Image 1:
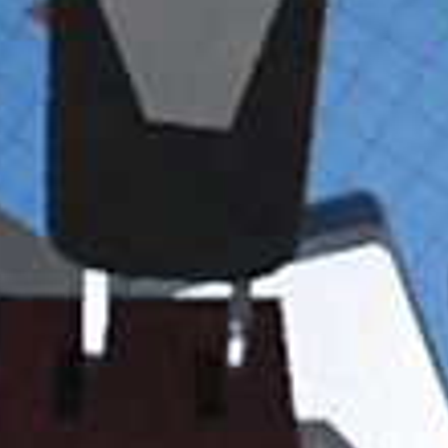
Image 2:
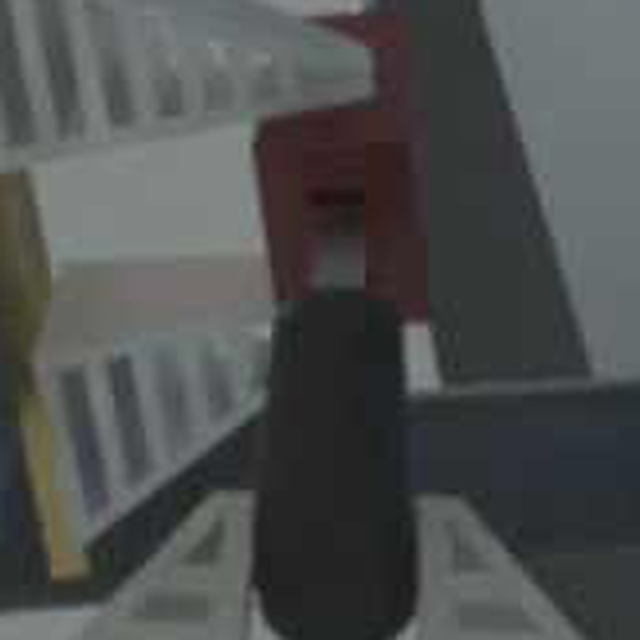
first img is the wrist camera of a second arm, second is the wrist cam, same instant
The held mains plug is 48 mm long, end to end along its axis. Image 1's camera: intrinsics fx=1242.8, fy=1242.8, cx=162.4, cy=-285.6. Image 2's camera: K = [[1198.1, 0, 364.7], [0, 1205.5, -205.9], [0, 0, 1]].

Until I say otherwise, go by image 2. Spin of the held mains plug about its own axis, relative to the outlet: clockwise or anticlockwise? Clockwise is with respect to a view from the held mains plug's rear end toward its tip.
clockwise
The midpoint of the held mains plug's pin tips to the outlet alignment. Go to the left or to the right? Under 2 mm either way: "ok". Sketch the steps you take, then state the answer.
Tip at (344, 260), outlet at (342, 239)
Gap along the axis ≈ 1.1 mm
Pushed straight in, it lands at (344, 255)
Its miss has a component of 3.5 px to the right
Scale that way ≈ 7.44 px/mm
Offset = 3.5 / 7.44 = 0.5 mm
Answer: ok
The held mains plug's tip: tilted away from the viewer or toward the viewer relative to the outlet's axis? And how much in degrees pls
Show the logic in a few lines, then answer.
If it were straight, the held mains plug would be seen about 36° from end-on
It's seen about 38° from end-on
Its rear end leans 38 - 36 = 2° away from the viewer, so its tip points toward the viewer
Answer: toward, 2°
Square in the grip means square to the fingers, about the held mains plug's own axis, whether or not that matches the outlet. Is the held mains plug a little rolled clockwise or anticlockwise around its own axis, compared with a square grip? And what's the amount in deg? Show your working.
Across its tip, its midline runs from (320, 261) to (367, 259)
Square in the fingers, that would run from (320, 259) to (367, 261)
So it's rolled about 5° anticlockwise
Answer: anticlockwise, 5°
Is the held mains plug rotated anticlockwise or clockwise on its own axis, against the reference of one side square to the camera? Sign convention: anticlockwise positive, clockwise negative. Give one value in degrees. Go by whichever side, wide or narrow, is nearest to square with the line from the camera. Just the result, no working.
5
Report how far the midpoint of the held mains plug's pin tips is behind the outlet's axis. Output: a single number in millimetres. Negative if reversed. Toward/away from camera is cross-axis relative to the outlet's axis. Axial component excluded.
2.4
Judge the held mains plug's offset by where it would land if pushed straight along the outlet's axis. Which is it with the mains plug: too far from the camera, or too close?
Too far from the camera, 2.4 mm.
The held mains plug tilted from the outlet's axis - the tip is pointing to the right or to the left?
left
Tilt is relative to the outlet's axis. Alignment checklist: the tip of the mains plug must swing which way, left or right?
right
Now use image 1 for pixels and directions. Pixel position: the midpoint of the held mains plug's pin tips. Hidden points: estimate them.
(163, 374)
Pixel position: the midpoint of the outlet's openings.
(137, 383)
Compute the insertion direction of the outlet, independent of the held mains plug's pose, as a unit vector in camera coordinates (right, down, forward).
[-0.02, 0.93, 0.37]
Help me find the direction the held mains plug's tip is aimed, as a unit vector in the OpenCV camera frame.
[-0.05, 0.94, 0.35]
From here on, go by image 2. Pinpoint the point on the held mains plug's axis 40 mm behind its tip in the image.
(335, 520)
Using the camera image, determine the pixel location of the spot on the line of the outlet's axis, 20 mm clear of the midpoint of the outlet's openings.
(333, 344)
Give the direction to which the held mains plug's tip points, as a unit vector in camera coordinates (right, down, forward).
[0.00, -0.29, 0.96]
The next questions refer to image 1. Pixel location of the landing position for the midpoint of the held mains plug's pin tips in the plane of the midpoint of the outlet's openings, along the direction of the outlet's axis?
(163, 383)
